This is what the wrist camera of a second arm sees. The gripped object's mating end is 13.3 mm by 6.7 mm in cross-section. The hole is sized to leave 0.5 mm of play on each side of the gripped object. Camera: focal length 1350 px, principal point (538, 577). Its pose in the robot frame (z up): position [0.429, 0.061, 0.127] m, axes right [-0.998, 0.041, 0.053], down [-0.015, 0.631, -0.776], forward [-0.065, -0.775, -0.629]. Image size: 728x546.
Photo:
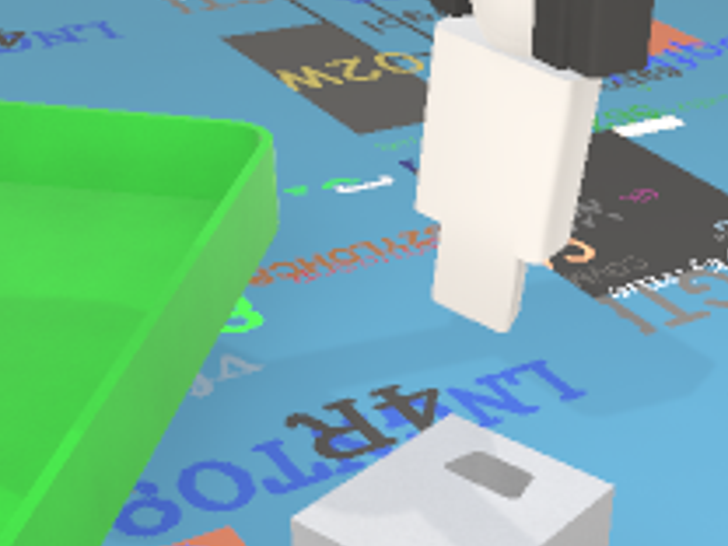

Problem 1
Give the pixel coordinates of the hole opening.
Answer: (492, 473)
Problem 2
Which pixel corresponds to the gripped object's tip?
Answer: (478, 308)
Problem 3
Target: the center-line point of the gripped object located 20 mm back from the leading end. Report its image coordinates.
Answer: (497, 187)
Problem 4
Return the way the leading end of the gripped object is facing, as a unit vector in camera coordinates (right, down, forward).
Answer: [-0.16, 0.71, 0.68]
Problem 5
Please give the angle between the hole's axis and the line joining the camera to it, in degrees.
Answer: 55
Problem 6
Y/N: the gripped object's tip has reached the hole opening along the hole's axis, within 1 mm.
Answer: No
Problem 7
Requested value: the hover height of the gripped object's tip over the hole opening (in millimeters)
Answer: 24.7
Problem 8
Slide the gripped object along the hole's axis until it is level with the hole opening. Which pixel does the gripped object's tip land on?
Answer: (474, 446)
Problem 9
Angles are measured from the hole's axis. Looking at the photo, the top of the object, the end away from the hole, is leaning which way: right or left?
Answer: right
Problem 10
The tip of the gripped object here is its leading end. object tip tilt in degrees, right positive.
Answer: -6
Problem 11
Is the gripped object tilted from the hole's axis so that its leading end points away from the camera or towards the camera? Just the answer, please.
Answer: Away
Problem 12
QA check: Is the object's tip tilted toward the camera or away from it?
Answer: The tip is tilted 5° away from the camera.
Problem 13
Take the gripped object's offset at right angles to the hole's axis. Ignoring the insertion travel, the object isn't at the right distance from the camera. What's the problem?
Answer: It's too far from the camera.
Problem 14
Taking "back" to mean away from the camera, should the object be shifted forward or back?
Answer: forward
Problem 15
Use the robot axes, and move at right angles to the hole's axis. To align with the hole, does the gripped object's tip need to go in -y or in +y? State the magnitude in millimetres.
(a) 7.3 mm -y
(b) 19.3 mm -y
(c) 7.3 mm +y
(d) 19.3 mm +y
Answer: c
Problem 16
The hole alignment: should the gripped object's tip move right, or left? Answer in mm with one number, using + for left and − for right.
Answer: -2.9
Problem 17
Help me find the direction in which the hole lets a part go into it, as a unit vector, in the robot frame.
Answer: [0.00, 0.00, -1.00]
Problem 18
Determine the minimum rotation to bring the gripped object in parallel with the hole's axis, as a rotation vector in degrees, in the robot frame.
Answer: [5, 6, 0]
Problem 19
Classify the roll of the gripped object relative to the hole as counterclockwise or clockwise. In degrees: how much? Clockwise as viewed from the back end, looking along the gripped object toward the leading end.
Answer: 6° counterclockwise
